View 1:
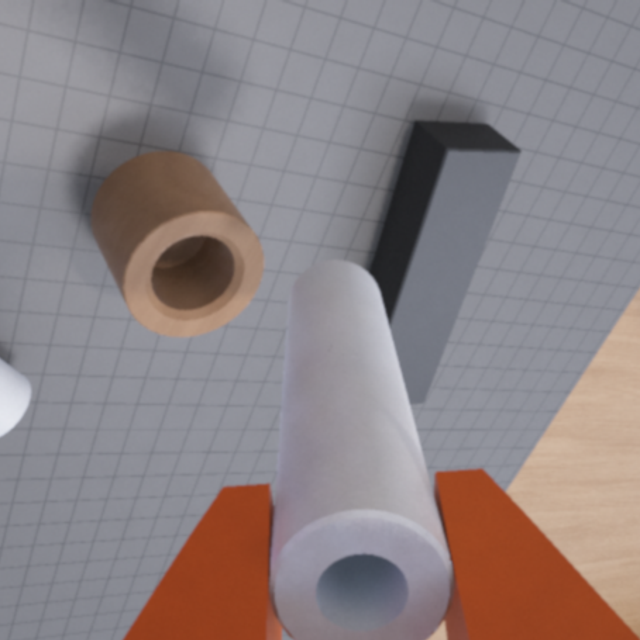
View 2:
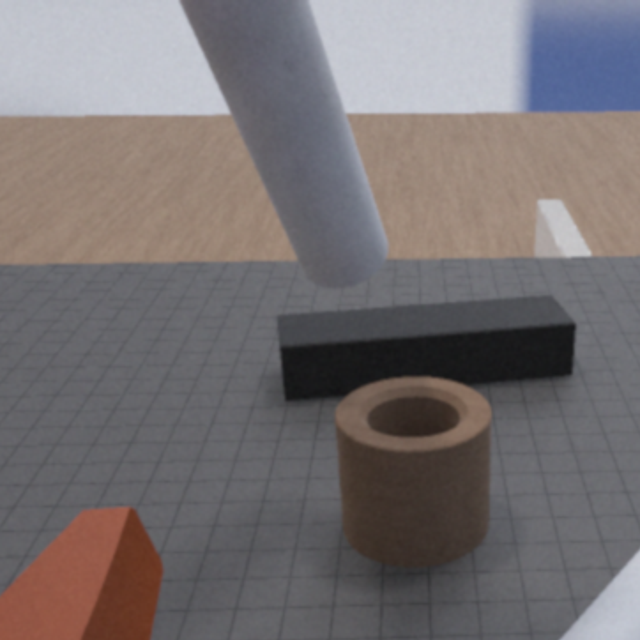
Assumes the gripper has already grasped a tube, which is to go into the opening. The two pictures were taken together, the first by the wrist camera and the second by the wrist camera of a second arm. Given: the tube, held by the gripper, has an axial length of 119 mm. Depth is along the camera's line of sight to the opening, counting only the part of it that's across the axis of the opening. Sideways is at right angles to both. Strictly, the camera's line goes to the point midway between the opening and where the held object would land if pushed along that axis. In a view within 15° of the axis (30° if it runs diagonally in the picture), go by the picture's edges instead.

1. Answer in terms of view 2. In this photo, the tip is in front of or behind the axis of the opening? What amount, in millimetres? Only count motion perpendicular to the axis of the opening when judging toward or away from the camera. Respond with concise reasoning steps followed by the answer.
View 2: tip at [344, 253], opening at [413, 410]
View 1: tip at [334, 305], opening at [196, 278]
Let g be the gap along the axis, d the offset away from view 2's camera, and s the offset to the right in view 2
s ≈ -15.6 mm
In view 2 it looks 39.9 mm out along the axis: 0.88 g + 0.47 d + 0.02 s = 39.9
In view 1 it looks 25.6 mm across the axis (right is positive): 0.77 d - 0.64 s = 25.6
Solving: g = 34.9 mm, d = 20.3 mm
=> 20.3 mm behind

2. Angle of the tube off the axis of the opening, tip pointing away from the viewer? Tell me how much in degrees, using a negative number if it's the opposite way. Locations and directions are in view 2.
29

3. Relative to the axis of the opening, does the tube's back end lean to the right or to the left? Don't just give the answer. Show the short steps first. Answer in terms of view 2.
Tip at [344, 253]
50 mm back along its center line: [280, 90]
If it were straight, that would be at [331, 38]
The difference has a component of 47.7 px to the left
At about 4.69 px/mm, that's 47.7 / 4.69 = 10.2 mm
Its back end leans asin(10.2 / 50) = 12° that way, so its tip points to the right
=> Left

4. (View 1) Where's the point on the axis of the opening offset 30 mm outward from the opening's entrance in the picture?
[235, 344]

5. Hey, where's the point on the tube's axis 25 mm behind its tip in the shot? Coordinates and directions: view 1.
[337, 338]

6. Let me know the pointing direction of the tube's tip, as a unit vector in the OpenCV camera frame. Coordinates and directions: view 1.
[0.00, -0.41, 0.91]

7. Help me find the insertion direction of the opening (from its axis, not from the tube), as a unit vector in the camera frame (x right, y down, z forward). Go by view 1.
[-0.41, -0.65, 0.64]

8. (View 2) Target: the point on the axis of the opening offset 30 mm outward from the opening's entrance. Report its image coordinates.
[410, 298]

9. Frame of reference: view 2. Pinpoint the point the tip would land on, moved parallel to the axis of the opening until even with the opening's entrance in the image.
[351, 378]

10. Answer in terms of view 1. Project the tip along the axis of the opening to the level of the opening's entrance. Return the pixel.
[279, 232]
